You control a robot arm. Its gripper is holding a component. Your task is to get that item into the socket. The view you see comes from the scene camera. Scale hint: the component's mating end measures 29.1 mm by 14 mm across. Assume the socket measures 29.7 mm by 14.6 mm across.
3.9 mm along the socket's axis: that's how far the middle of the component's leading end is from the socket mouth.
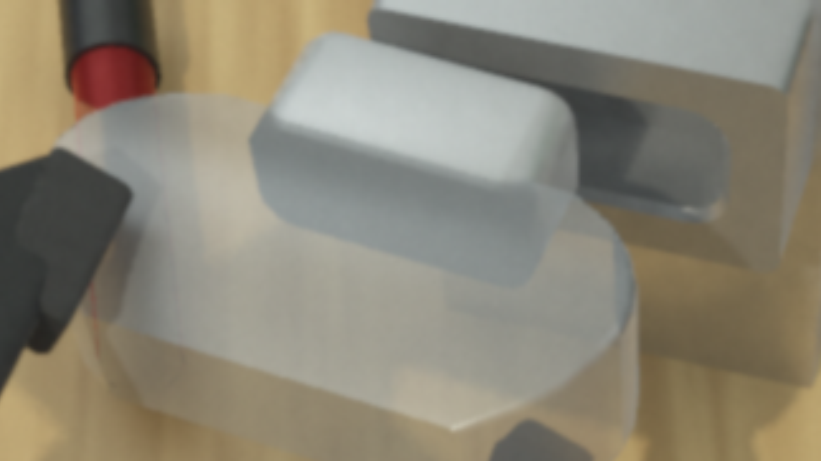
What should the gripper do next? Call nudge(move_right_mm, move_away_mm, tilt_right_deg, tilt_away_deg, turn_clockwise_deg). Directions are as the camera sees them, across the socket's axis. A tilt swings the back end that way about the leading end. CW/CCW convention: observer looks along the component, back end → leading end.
nudge(13.6, 1.6, 5, -1, 0)
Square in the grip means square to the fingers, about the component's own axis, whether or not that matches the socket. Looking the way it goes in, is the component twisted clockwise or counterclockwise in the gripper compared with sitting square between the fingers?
It's twisted counterclockwise in the gripper.
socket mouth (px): [579, 145]
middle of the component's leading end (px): [446, 108]
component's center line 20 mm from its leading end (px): [364, 256]
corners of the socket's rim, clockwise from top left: [433, 65], [721, 123], [719, 222], [446, 165]
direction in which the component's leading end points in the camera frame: [0.35, -0.82, 0.46]
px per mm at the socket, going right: 9.9
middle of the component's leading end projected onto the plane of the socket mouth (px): [458, 80]
